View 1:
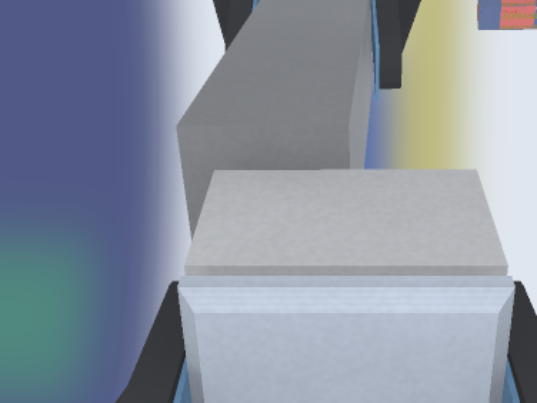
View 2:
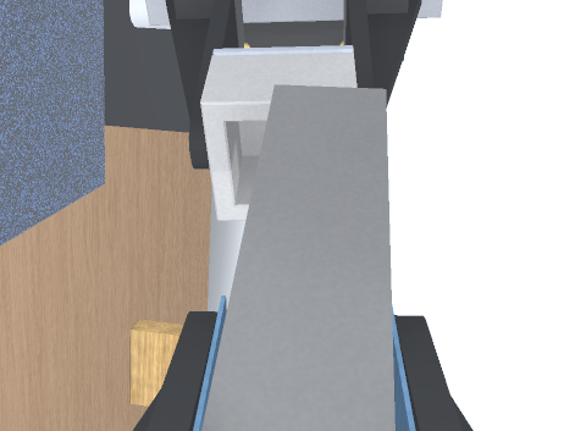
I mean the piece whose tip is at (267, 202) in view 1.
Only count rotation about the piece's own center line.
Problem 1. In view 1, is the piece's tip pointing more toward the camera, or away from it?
toward
